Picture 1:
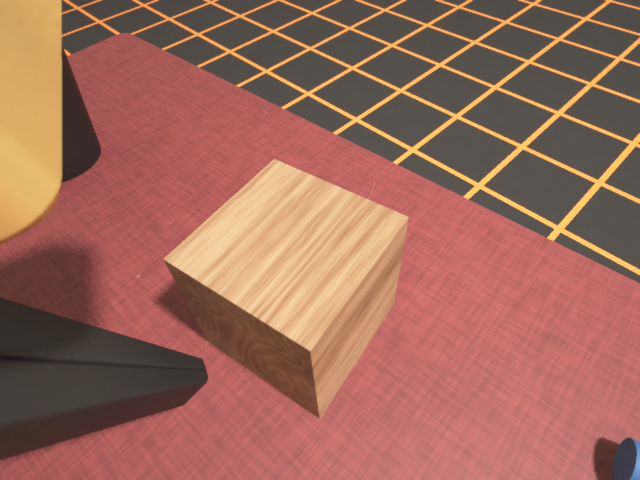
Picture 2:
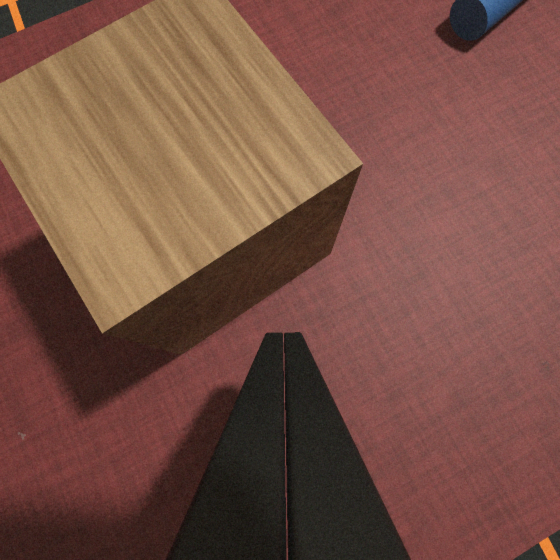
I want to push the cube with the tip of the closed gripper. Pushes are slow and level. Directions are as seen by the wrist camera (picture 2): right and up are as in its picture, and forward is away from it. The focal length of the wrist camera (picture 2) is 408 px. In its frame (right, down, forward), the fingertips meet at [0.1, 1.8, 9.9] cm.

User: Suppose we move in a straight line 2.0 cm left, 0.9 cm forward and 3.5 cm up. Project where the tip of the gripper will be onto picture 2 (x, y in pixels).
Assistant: [206, 215]

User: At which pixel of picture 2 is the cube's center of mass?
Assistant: [191, 195]

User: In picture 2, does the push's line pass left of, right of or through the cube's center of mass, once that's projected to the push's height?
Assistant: Through it

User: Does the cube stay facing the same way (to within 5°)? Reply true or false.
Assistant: true

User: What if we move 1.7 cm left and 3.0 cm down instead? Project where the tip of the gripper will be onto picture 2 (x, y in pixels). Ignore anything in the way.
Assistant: [214, 477]

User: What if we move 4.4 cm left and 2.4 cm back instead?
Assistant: [45, 376]

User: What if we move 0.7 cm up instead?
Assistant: [283, 326]
